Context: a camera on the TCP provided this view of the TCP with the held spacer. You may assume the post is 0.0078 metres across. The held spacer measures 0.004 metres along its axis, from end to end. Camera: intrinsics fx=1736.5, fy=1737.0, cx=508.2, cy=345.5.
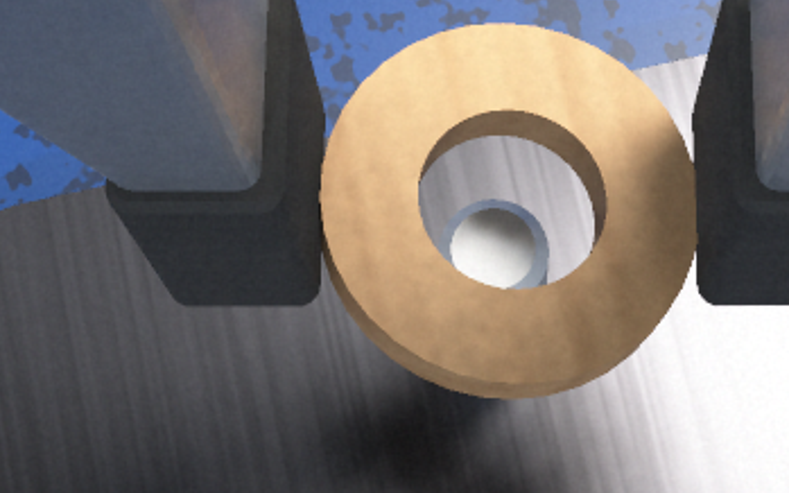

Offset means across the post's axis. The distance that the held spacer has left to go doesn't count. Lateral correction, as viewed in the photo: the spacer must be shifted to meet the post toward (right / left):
Left
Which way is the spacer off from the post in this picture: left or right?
right
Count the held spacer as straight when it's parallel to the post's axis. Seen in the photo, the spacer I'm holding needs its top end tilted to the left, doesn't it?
Yes
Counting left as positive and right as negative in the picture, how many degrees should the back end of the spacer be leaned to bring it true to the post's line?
8°
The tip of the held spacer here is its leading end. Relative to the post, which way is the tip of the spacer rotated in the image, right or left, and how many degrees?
Left, 8 degrees
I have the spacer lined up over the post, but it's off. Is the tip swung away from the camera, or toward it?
Toward the camera.
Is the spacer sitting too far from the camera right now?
No
